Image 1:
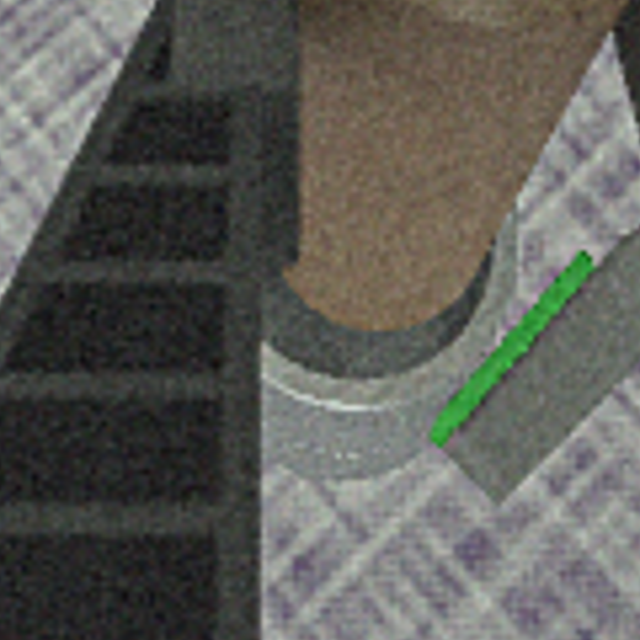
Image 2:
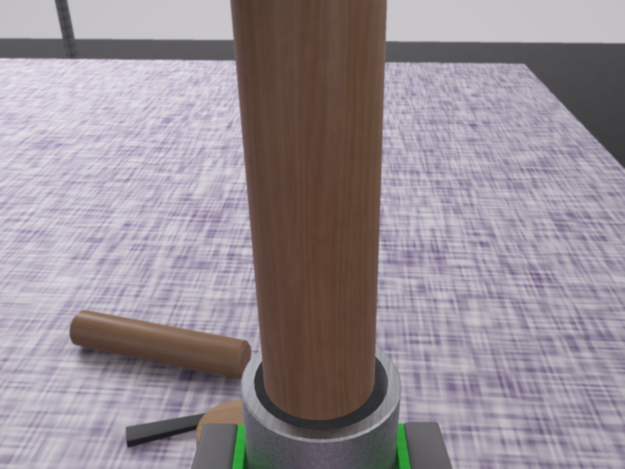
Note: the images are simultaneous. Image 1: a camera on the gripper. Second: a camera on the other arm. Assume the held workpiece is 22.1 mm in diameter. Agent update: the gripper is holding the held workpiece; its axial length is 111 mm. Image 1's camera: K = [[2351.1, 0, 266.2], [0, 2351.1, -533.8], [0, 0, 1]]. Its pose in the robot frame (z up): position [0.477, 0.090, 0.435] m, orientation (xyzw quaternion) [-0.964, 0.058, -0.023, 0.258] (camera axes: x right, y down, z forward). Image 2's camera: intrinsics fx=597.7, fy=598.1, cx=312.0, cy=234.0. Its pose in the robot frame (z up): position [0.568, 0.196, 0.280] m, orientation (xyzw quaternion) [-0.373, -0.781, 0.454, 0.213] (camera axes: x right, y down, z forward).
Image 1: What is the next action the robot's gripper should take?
It's lined up and straight, so slide it straight in.
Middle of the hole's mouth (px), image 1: x=356, y=234
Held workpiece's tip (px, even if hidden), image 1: x=375, y=218
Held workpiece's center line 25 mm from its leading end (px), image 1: x=393, y=161
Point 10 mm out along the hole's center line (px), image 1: x=360, y=213
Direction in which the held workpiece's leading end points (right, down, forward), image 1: [-0.03, 0.49, 0.87]
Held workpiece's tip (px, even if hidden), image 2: x=319, y=385
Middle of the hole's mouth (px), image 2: x=320, y=378
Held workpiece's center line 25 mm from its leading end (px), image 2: x=316, y=282
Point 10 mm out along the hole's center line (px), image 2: x=320, y=340
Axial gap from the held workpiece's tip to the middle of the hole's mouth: 0.0004 m
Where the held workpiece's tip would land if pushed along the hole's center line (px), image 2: x=319, y=386
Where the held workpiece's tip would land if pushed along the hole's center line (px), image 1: x=375, y=218

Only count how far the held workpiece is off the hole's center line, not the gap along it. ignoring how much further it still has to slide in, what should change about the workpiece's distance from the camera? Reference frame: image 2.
make it farther

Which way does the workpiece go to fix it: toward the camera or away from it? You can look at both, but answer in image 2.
Away from the camera, 2.4 mm.
